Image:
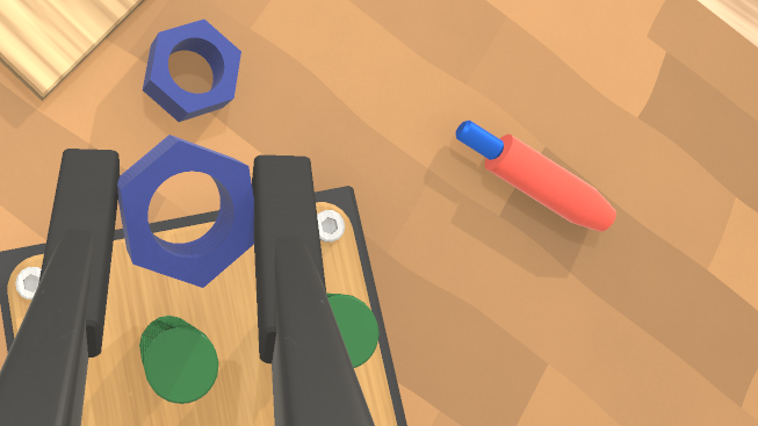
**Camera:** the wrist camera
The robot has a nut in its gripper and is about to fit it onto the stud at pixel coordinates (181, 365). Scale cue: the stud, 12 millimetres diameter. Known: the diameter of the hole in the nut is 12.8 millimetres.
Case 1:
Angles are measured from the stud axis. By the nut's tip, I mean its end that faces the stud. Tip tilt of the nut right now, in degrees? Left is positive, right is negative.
+6°
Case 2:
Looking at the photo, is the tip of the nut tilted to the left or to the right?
To the left.
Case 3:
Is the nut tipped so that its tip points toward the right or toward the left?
Its tip points toward the left.
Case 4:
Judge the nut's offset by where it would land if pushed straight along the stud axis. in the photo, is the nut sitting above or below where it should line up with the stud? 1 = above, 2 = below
1
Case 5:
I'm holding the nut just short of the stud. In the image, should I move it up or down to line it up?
down
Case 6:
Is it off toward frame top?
Yes
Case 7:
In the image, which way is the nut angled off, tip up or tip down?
Tip up
